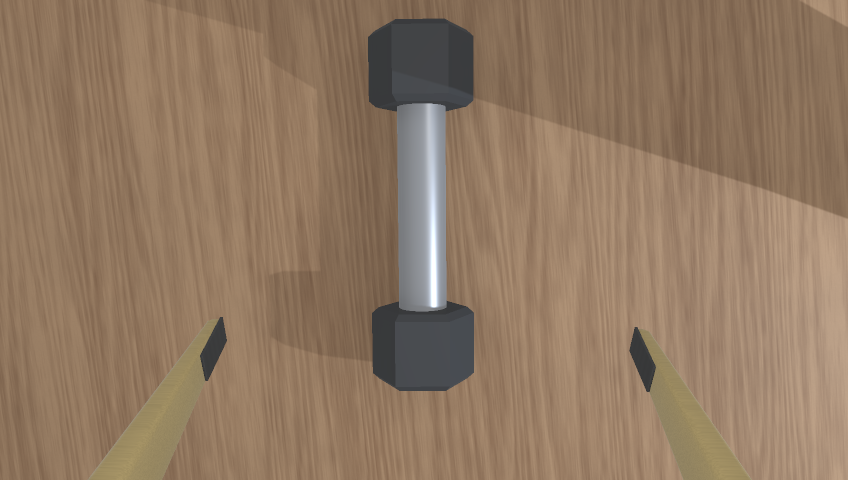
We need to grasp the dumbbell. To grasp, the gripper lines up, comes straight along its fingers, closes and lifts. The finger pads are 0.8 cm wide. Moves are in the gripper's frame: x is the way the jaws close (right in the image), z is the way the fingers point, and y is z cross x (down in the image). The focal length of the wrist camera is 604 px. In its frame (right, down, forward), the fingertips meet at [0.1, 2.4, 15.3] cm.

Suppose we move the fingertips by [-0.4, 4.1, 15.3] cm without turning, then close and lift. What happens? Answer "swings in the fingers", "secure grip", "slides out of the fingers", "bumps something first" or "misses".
secure grip

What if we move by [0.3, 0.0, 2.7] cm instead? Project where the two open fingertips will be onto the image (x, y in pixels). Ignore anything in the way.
[262, 272] and [615, 280]

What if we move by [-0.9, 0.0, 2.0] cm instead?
[216, 284] and [581, 293]

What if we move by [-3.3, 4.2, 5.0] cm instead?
[192, 334] and [478, 341]

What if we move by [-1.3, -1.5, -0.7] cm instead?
[152, 295] and [597, 306]

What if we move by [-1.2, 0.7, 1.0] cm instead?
[195, 326] and [572, 336]

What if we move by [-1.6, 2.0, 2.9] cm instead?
[212, 319] and [542, 327]

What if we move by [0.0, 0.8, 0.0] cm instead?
[229, 354] and [625, 364]

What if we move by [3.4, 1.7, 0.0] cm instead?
[361, 382] and [748, 392]
